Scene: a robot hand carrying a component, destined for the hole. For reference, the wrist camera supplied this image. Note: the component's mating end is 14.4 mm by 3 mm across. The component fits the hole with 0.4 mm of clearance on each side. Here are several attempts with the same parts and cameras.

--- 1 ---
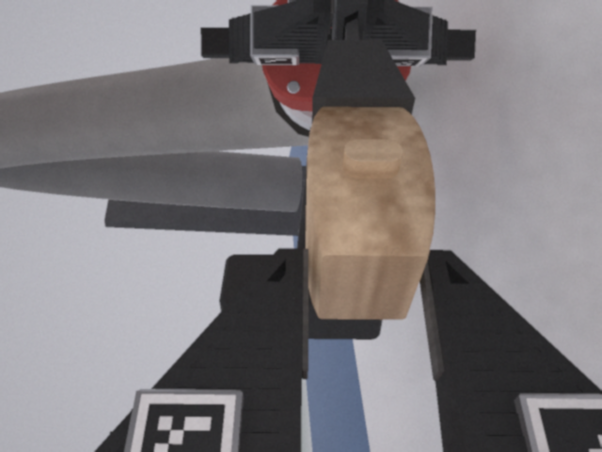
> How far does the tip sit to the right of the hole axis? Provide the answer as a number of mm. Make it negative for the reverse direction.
0.0
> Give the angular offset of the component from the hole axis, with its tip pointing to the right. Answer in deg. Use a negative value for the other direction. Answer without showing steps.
0
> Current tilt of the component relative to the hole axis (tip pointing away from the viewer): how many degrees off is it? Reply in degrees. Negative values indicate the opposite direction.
0
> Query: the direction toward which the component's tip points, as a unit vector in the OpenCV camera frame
[0.01, -0.81, 0.59]

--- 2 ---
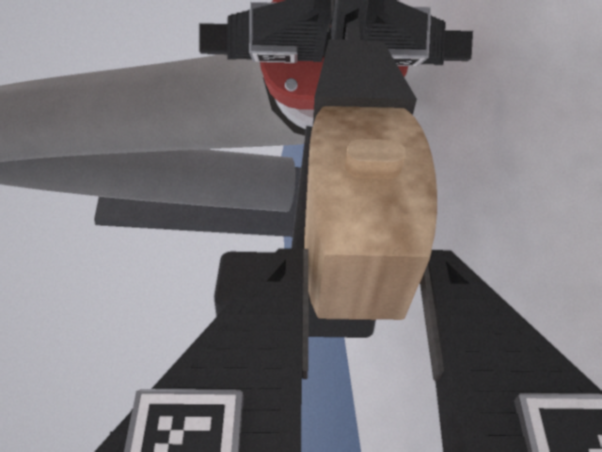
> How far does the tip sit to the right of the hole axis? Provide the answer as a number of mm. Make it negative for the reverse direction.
0.0
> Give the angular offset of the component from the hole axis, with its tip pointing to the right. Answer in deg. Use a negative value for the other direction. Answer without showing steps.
0
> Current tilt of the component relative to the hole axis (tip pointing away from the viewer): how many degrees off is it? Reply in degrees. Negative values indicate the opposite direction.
0
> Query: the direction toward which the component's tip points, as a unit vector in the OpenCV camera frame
[0.01, -0.81, 0.59]

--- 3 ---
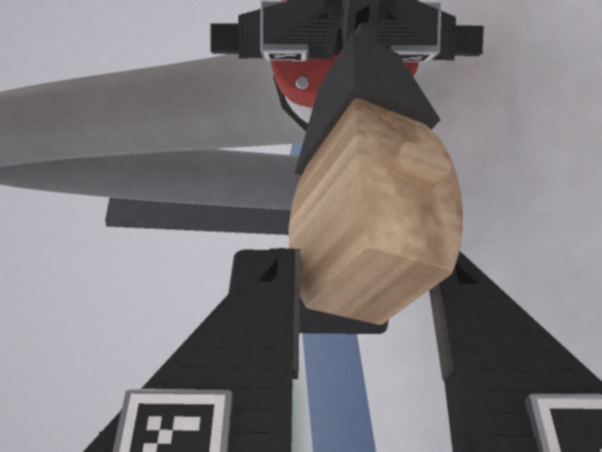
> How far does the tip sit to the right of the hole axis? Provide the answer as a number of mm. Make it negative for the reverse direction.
-2.1
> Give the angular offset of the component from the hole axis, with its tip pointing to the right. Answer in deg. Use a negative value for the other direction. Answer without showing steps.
0
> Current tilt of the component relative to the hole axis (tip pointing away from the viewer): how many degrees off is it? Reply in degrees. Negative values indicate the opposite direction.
0
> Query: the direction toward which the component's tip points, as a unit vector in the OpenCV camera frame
[0.01, -0.81, 0.59]

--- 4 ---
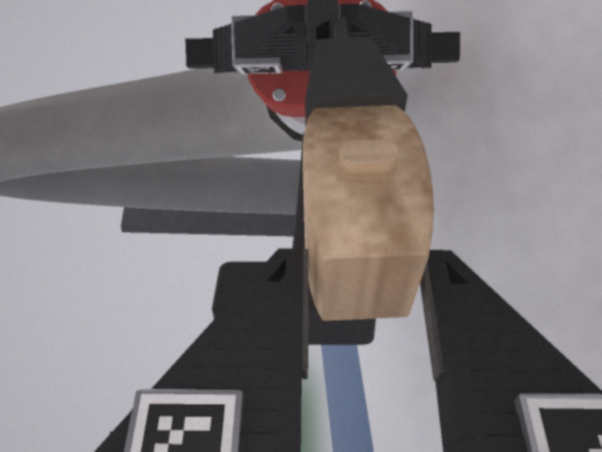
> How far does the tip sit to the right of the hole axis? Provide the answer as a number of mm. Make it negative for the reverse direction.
4.5
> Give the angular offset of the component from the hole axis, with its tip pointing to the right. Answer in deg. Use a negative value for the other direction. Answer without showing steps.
-3
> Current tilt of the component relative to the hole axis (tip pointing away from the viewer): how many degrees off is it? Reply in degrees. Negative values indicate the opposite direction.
-1
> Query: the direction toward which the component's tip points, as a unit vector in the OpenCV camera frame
[-0.03, -0.81, 0.58]

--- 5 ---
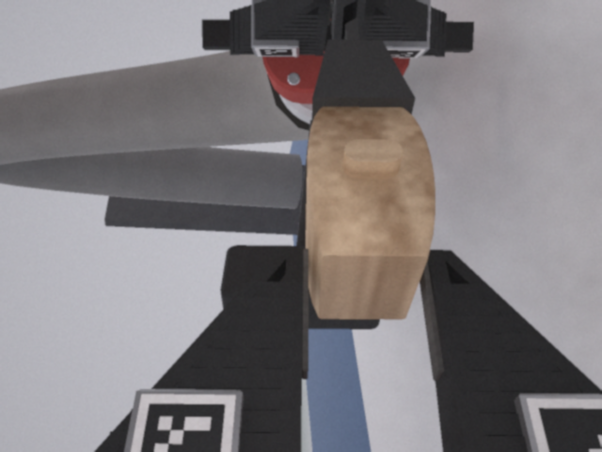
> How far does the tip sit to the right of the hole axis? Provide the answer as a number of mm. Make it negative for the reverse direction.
-0.1
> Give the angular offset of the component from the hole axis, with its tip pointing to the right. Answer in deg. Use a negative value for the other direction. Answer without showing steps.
0
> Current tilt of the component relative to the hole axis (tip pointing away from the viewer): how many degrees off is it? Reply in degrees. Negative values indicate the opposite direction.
0
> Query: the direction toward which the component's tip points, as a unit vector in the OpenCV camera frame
[0.01, -0.81, 0.59]

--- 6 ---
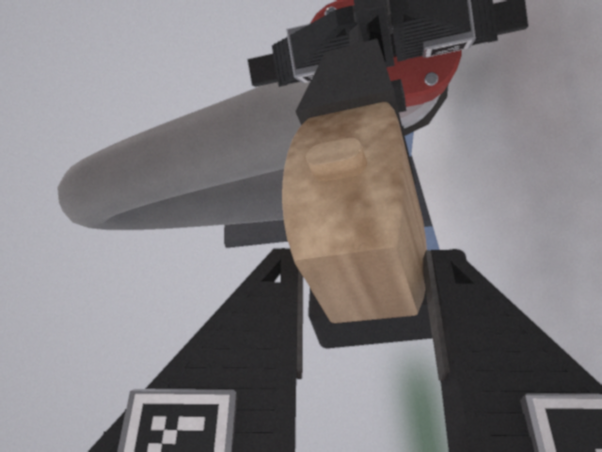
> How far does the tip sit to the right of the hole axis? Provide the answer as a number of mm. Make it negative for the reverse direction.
-4.7
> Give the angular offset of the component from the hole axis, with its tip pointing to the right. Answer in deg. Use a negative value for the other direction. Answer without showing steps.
3
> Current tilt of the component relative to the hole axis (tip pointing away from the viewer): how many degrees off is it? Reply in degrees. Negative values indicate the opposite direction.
2
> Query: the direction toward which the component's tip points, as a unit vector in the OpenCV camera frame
[0.07, -0.79, 0.61]

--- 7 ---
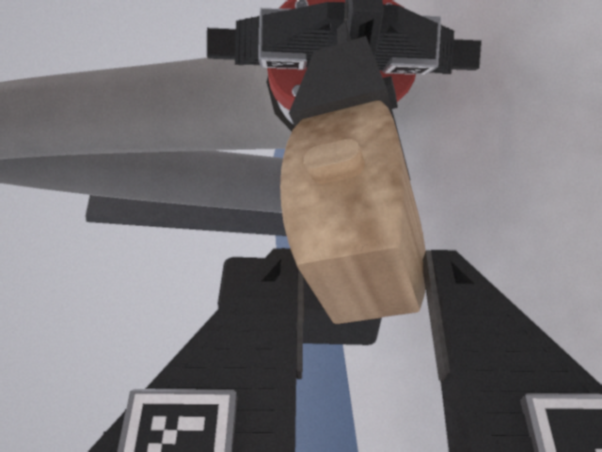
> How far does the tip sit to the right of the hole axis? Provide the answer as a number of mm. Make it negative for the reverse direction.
-4.5
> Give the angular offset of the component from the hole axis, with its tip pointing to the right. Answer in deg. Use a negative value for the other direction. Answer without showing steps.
0
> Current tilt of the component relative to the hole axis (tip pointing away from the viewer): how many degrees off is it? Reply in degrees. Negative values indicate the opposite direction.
1
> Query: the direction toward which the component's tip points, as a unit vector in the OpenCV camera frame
[0.01, -0.80, 0.60]

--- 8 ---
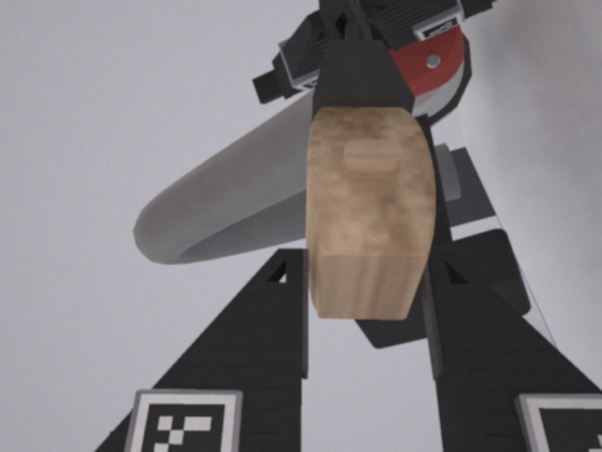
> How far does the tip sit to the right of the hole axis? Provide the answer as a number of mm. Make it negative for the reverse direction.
0.2
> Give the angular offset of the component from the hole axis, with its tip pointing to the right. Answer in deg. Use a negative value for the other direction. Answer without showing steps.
2
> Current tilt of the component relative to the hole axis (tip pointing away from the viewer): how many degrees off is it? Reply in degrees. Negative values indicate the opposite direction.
-1
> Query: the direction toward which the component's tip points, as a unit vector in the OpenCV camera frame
[0.01, -0.81, 0.59]
